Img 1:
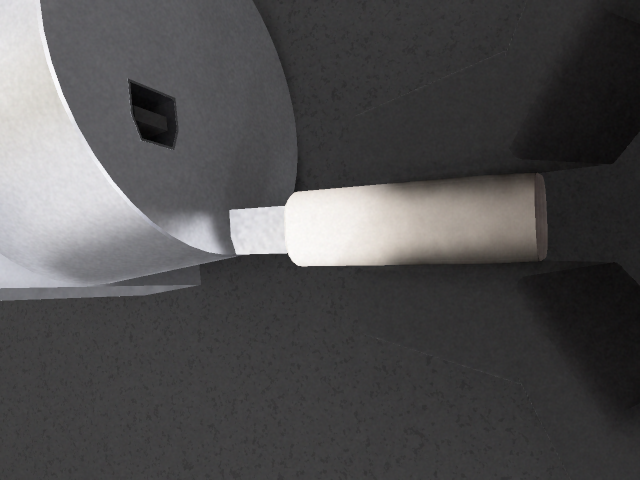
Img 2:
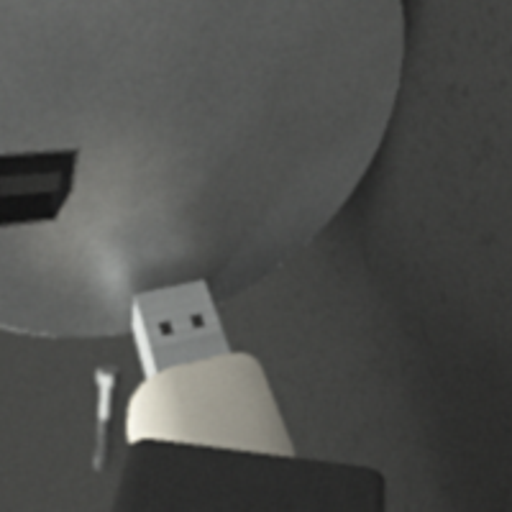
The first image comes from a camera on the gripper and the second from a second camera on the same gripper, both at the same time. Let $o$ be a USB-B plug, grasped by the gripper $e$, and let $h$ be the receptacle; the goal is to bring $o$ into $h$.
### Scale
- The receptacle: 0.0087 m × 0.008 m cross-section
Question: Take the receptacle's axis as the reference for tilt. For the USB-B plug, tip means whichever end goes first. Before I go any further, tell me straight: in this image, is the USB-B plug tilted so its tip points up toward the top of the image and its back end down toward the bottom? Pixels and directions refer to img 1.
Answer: Yes
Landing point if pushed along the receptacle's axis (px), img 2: (163, 300)

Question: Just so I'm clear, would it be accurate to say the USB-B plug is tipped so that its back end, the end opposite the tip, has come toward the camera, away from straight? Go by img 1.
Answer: Yes

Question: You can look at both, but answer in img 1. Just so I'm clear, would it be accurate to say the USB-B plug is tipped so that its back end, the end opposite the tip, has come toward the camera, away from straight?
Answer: Yes
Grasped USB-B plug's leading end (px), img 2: (167, 309)

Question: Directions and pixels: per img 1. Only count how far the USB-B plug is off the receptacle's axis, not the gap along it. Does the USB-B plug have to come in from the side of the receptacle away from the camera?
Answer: Yes

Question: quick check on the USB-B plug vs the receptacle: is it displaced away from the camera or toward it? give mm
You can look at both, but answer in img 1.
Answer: away from the camera, 10.1 mm

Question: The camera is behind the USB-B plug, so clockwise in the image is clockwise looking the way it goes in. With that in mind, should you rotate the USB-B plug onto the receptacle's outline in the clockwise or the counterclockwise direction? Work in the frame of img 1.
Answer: Rotate it in the clockwise direction.

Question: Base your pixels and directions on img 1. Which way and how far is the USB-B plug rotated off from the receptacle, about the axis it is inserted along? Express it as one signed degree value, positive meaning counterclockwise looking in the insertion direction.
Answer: +6°
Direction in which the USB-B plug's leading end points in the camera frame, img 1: [-0.88, 0.03, 0.47]
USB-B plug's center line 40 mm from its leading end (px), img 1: (488, 219)
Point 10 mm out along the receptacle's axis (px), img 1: (208, 96)
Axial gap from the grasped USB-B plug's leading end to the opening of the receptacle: 0.0017 m
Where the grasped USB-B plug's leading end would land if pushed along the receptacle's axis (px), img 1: (236, 233)
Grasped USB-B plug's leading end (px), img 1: (244, 231)
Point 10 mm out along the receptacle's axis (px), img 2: (45, 243)

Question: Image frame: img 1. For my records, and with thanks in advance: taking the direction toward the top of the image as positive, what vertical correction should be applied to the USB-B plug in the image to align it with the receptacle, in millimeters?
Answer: +21.0 mm
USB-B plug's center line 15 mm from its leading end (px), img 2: (202, 420)
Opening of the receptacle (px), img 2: (30, 188)
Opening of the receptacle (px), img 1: (155, 116)

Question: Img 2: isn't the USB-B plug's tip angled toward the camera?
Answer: yes

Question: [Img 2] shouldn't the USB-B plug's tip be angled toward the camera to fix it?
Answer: no

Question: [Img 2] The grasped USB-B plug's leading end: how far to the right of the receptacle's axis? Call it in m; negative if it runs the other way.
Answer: +0.0092

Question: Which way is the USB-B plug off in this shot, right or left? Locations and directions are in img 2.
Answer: It's off to the right.
